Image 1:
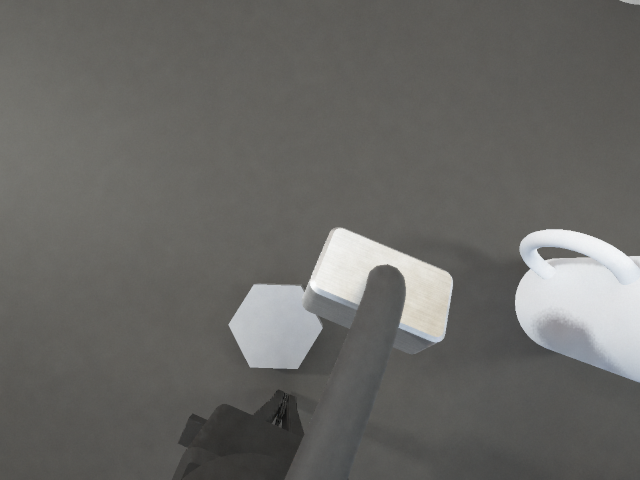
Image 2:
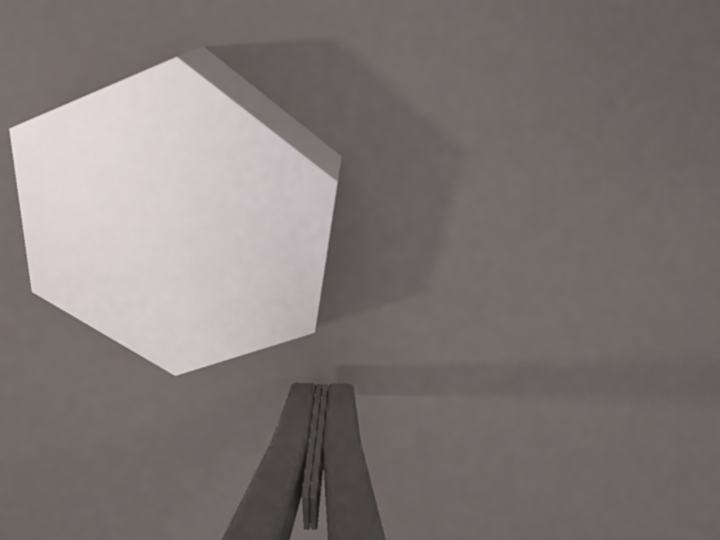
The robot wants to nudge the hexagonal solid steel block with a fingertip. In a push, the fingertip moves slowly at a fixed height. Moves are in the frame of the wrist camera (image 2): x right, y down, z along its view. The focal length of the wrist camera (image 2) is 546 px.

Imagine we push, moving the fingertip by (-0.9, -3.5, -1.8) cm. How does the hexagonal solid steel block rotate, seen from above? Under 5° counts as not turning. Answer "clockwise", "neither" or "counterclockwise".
counterclockwise
